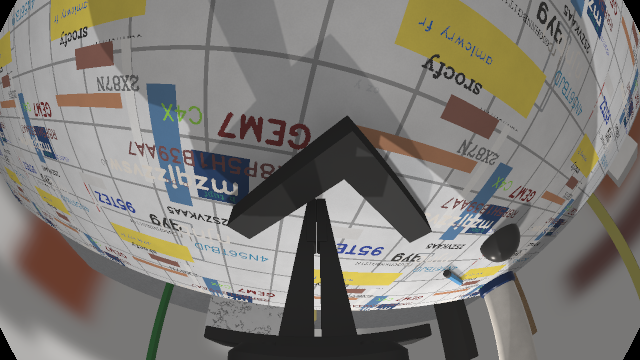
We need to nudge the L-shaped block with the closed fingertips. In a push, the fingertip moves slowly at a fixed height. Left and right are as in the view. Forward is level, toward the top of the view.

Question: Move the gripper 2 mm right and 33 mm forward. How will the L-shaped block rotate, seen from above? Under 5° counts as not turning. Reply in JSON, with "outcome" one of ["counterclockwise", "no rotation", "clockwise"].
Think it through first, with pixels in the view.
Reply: The push goes from (316, 205) to (320, 164).
In the view, it goes mostly up.
The center of mass is at (340, 194).
The push's line passes left of the center of mass.
Pushing up, left of the center of mass, turns it clockwise.
Answer: {"outcome": "clockwise"}
